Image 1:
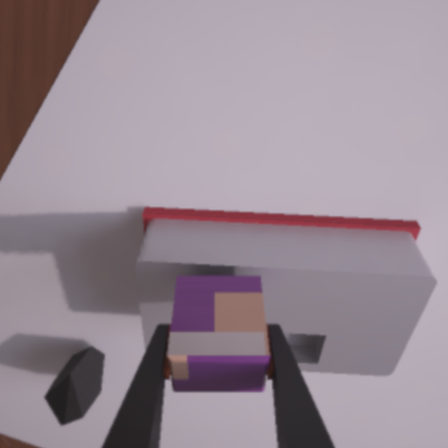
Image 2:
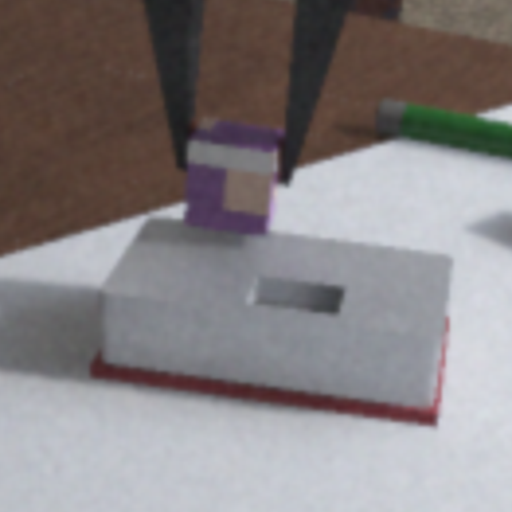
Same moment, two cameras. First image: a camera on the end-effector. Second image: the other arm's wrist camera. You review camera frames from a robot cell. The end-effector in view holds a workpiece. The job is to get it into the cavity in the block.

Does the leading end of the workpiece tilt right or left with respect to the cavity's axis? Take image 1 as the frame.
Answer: Left
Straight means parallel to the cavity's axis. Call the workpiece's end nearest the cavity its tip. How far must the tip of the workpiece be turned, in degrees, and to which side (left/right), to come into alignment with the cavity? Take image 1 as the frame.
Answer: 2 degrees, right
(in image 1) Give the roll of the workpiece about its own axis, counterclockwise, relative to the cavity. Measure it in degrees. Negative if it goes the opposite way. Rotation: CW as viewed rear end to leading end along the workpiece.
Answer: 2
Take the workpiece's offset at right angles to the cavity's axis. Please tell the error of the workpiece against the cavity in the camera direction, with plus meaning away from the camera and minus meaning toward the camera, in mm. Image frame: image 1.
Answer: -36.6 mm
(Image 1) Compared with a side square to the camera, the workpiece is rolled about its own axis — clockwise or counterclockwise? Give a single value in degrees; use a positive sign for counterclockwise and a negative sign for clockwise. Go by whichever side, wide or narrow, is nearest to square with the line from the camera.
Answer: 0
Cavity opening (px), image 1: [287, 348]
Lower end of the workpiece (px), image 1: [218, 291]
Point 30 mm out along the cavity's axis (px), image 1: [296, 429]
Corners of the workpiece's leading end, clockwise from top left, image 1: [180, 275], [257, 275], [254, 307], [182, 307]
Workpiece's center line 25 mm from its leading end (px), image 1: [218, 362]
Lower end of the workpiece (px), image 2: [230, 220]
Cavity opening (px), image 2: [296, 294]
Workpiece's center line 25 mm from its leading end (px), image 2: [236, 145]
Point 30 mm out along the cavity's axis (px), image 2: [304, 198]
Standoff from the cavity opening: 4.9 mm
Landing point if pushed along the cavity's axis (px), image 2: [229, 235]
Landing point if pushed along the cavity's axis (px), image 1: [219, 280]
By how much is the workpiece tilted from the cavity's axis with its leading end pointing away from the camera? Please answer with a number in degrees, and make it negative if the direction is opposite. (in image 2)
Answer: 2
